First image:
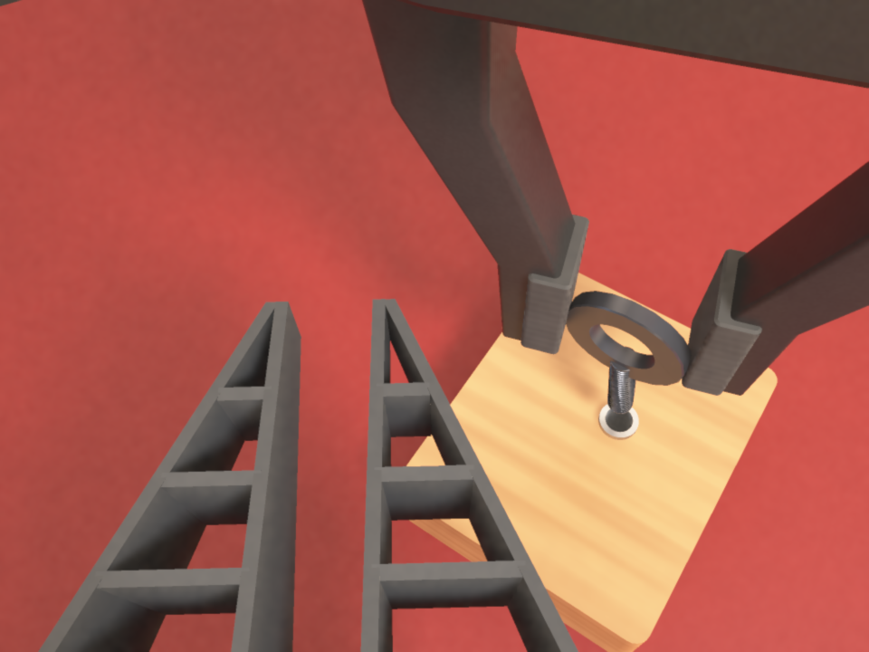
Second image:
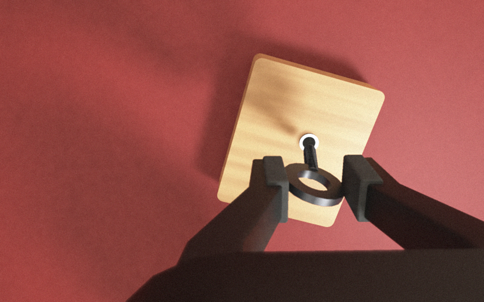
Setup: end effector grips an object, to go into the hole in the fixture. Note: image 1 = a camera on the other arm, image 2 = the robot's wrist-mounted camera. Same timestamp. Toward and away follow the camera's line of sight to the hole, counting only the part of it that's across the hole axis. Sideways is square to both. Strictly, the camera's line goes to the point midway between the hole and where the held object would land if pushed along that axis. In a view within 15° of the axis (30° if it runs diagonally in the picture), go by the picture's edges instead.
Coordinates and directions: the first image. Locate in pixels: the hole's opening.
[619, 419]

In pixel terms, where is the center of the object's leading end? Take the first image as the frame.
[620, 402]

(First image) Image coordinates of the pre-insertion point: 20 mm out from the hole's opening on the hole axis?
[633, 383]

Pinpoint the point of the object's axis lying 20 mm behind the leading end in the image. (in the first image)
[623, 367]

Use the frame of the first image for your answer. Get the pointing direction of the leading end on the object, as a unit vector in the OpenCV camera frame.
[0.17, 0.46, 0.87]

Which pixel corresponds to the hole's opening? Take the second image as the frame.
[309, 143]

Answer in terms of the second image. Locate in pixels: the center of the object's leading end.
[309, 149]

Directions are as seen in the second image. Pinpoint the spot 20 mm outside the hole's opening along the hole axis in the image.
[316, 157]

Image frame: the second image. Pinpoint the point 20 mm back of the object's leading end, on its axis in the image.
[311, 169]

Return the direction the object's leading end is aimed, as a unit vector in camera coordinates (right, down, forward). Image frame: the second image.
[0.12, -0.42, 0.90]

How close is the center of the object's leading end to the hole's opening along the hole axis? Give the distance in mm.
9.3 mm

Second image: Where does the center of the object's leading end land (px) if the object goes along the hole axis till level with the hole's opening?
[306, 143]

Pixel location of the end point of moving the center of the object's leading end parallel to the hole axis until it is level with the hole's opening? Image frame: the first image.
[613, 418]

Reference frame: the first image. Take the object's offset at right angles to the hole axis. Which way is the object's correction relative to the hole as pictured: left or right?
Right

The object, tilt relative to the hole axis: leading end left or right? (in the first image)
Right

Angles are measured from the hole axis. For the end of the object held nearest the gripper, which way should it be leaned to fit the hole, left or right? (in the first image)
right

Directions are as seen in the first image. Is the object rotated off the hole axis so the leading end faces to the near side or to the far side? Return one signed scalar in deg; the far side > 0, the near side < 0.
6
